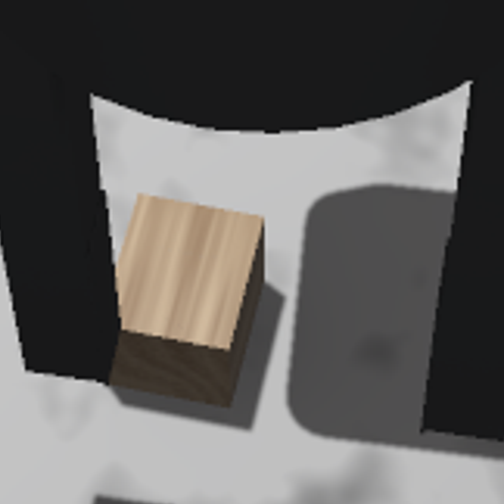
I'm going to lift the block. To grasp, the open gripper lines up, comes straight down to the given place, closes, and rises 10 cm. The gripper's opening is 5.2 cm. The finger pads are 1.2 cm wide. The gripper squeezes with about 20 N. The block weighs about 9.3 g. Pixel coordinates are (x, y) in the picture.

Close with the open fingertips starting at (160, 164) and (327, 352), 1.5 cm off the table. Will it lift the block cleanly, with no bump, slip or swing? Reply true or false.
false
